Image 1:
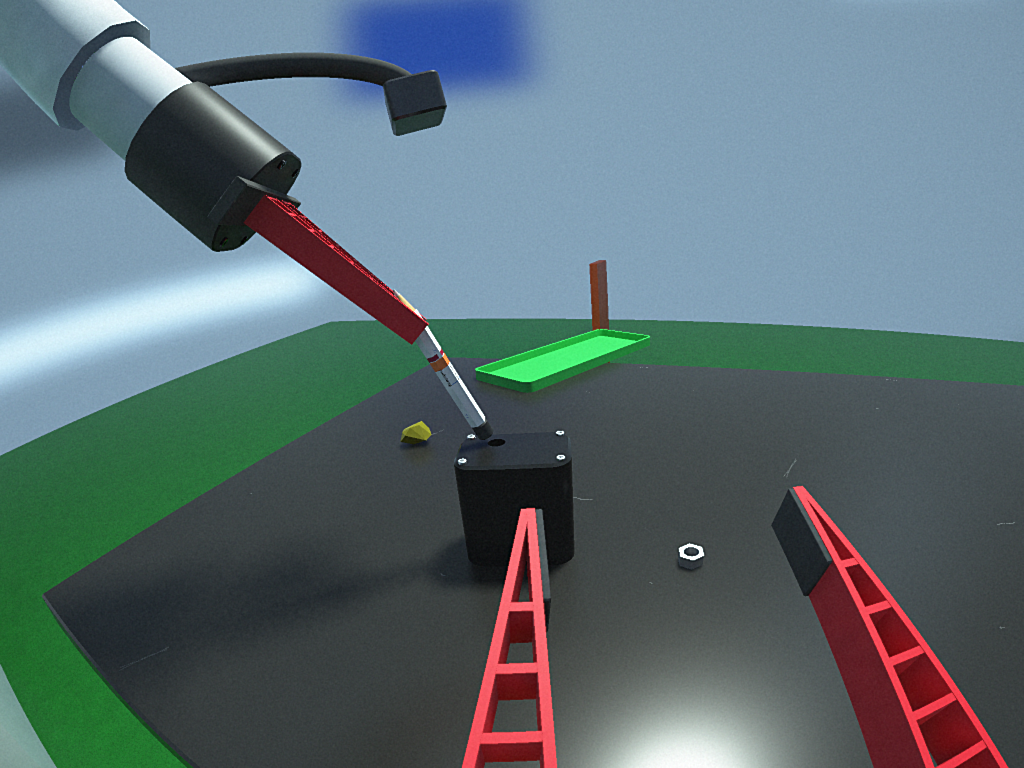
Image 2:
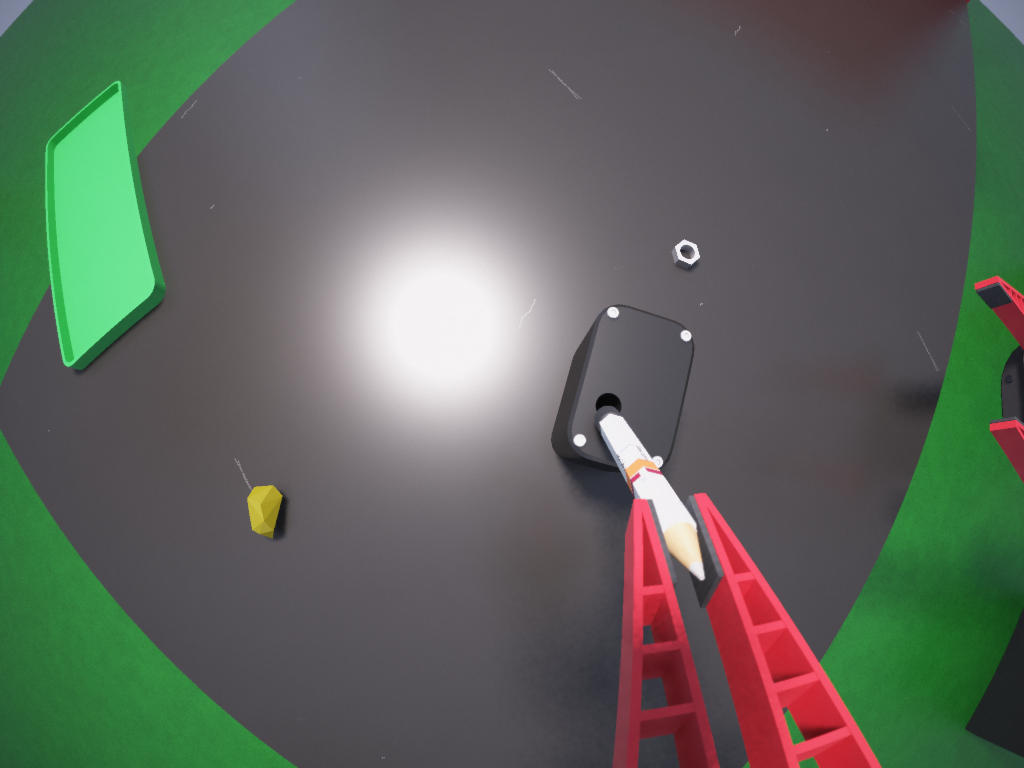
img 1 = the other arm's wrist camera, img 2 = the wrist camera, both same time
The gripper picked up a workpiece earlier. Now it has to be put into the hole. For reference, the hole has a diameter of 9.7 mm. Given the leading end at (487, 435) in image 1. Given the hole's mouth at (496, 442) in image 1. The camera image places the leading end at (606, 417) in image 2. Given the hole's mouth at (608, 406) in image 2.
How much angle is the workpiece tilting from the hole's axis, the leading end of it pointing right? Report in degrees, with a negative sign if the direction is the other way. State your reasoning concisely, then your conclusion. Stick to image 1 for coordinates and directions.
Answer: Leading end at (487, 435)
50 mm back along its center line: (437, 359)
If it were straight, that would be at (477, 345)
The difference has a component of 40.8 px left
At about 1.97 px/mm, that's 40.8 / 1.97 = 20.7 mm
Its tail end leans asin(20.7 / 50) = 24° that way, so its leading end points right
So: 24
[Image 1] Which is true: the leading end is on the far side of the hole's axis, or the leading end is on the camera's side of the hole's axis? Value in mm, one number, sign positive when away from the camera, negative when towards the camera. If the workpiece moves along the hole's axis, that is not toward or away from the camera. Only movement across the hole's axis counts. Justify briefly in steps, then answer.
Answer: Image 1: leading end at (487, 435), hole at (496, 442)
Image 2: leading end at (606, 417), hole at (608, 406)
Let g be the gap along the axis, d the offset away from image 1's camera, and s the offset to the right in image 1
s ≈ -4.7 mm
In image 1 it looks 4.2 mm out along the axis: 0.91 g + 0.42 d = 4.2
In image 2 it looks -2.6 mm out along the axis: 0.24 g - 0.79 d + 0.57 s = -2.6
Solving: g = 4.1 mm, d = 1.1 mm
So: 1.1
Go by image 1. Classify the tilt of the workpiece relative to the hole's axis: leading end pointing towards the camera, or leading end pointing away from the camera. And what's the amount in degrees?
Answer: 4° away
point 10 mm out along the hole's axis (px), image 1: (494, 425)
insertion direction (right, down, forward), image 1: [0.08, 0.95, 0.31]
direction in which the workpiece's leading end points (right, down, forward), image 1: [0.48, 0.80, 0.36]
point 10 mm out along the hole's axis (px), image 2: (614, 402)
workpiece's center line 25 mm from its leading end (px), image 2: (623, 444)
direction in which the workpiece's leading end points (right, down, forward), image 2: [-0.02, -0.26, 0.96]
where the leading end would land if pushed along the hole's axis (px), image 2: (604, 418)
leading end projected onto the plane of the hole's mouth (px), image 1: (487, 442)
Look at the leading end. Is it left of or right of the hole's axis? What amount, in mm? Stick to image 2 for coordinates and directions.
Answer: 1.7 mm left
